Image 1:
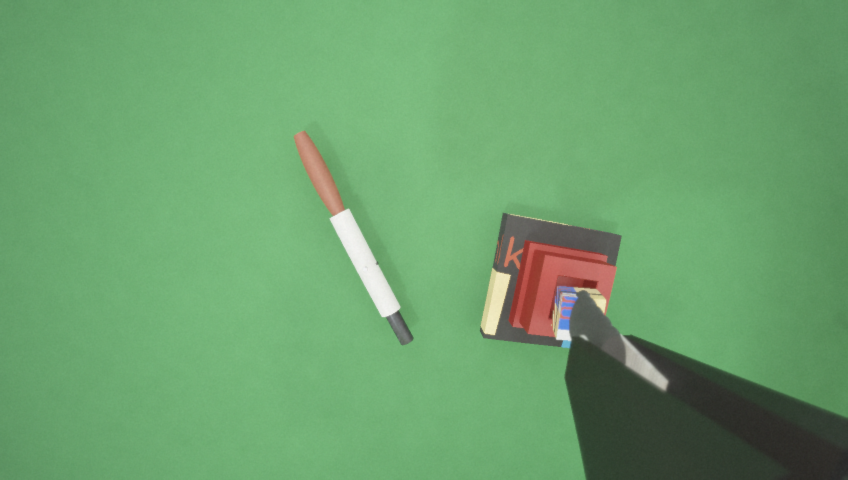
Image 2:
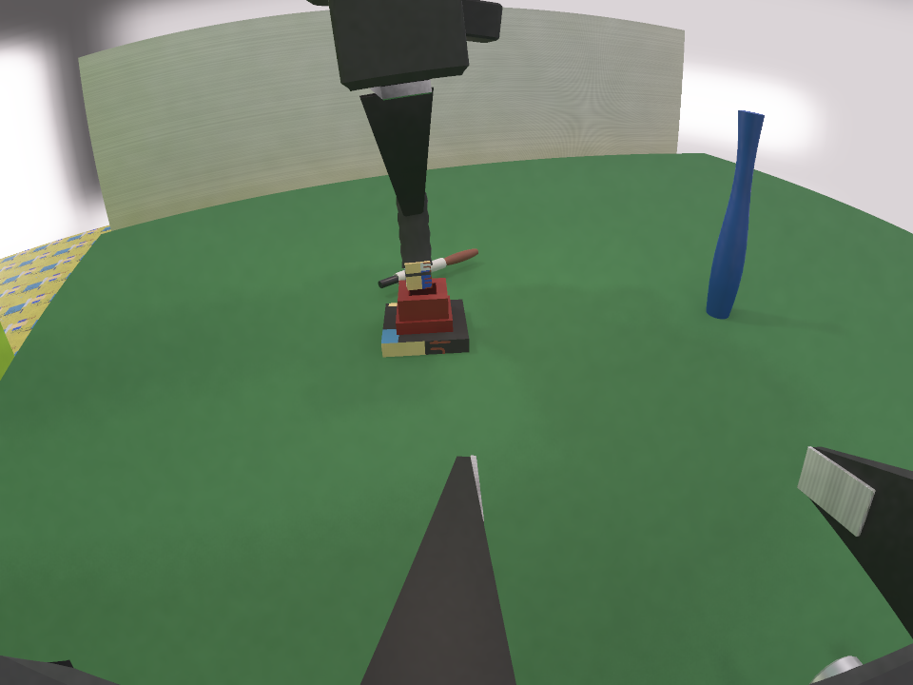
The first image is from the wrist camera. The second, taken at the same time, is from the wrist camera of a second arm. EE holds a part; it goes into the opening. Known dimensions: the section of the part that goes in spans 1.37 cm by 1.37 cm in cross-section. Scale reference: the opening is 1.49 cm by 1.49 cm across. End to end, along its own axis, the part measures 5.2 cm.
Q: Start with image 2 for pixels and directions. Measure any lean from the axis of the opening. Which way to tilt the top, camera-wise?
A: Toward the camera.

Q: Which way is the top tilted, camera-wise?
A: Away from the camera.

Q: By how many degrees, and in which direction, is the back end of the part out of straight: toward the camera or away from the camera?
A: 11.8°, away from the camera

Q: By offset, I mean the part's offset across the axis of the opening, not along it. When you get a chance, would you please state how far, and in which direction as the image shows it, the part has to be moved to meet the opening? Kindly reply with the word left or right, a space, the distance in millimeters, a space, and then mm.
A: right 1.9 mm

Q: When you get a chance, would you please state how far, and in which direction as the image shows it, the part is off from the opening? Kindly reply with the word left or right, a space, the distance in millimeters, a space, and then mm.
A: left 1.9 mm

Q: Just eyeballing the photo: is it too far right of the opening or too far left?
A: It's too far left.
